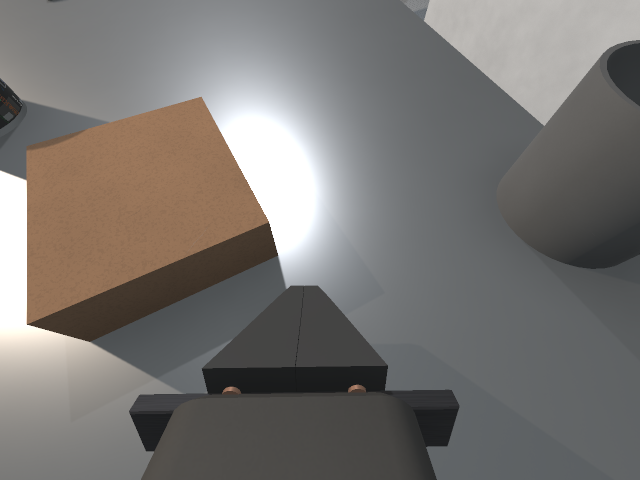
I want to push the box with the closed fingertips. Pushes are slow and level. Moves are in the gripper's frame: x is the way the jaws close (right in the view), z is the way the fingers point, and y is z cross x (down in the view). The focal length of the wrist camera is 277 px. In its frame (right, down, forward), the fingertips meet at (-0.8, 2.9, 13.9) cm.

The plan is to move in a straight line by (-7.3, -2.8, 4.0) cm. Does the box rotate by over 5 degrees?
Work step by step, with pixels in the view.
The push goes from (304, 298) to (182, 218).
In the view, it goes mostly left.
The center of mass is at (153, 201). Projected to the push's height, it's at (148, 195).
The push's line passes through the center of mass.
Pushing left, through the center of mass, slides it with almost no turn.
Answer: No.

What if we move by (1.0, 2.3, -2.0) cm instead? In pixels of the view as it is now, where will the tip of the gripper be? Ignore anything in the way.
(325, 364)
